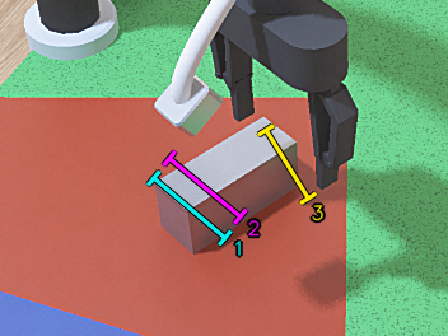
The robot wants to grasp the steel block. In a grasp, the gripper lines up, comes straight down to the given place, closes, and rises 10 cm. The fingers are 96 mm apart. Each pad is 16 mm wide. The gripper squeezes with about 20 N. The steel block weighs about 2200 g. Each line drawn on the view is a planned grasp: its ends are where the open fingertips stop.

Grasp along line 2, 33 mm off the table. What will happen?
It swings in the fingers, since they grip too far from its center of mass.
